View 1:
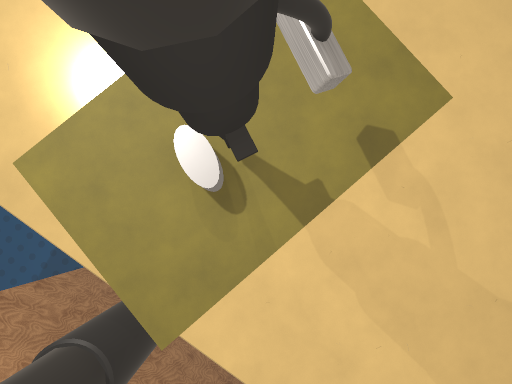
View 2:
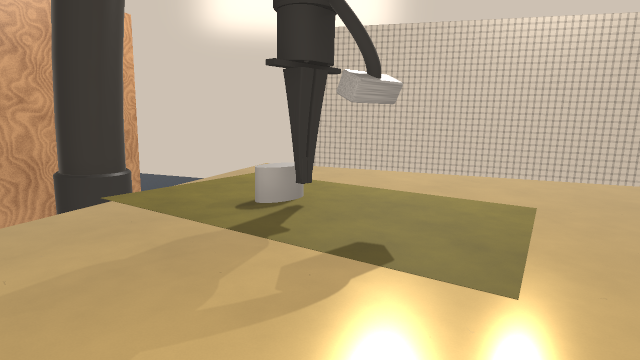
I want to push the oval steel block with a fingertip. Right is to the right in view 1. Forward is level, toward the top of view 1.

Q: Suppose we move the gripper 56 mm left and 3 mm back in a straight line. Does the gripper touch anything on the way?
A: Yes
